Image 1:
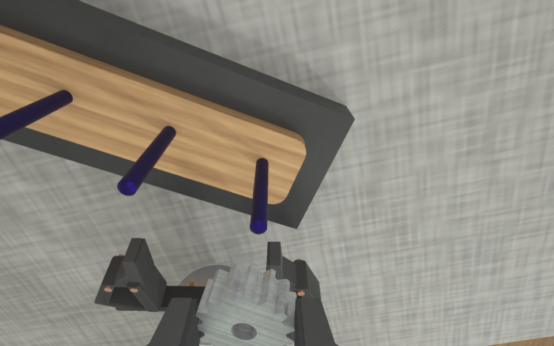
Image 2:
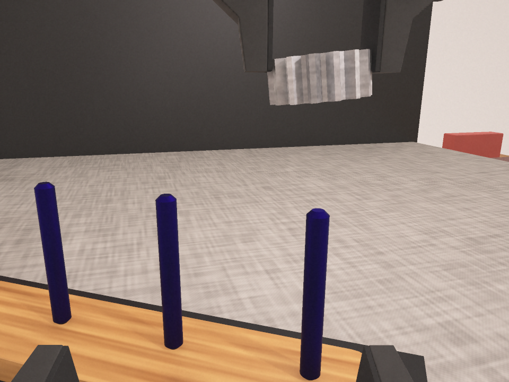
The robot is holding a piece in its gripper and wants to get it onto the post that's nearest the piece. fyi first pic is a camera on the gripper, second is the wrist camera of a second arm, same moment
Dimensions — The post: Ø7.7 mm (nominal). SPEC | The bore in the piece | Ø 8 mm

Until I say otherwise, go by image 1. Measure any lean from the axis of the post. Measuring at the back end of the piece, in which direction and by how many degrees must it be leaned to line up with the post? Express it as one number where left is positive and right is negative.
-6°

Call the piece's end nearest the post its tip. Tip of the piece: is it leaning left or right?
Right.

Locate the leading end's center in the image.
(250, 297)

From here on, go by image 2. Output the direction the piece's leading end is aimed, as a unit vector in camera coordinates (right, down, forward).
[0.10, 0.96, 0.26]

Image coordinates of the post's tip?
(318, 210)

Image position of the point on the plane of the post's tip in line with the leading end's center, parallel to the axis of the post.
(314, 210)

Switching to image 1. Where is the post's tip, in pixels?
(258, 230)

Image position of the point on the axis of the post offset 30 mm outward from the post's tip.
(255, 283)

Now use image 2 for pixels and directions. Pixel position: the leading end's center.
(320, 99)

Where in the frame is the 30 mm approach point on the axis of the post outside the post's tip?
(322, 118)

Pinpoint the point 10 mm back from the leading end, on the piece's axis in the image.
(318, 65)

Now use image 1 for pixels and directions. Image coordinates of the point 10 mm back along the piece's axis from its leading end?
(245, 323)

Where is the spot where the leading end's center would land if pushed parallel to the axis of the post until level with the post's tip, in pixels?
(255, 229)
